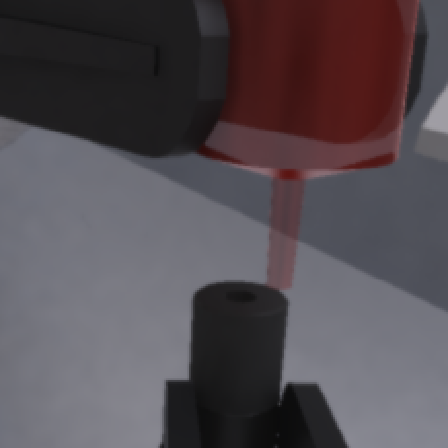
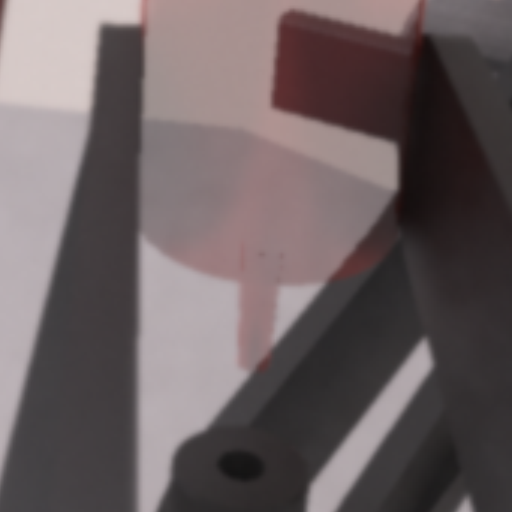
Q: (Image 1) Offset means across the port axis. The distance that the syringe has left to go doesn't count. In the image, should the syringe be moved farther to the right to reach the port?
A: No
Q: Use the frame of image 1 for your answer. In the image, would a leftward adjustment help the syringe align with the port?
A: Yes
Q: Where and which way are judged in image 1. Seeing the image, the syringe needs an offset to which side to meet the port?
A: The left
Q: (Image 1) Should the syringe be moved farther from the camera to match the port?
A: Yes
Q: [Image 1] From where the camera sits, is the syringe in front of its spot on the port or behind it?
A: in front
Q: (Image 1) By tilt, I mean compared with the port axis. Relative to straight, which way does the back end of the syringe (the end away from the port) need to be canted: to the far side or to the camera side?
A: Camera side
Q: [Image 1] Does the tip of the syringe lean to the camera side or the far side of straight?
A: It leans to the camera side, by 2°.
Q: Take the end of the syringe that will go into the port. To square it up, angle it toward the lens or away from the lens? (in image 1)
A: Away from the lens
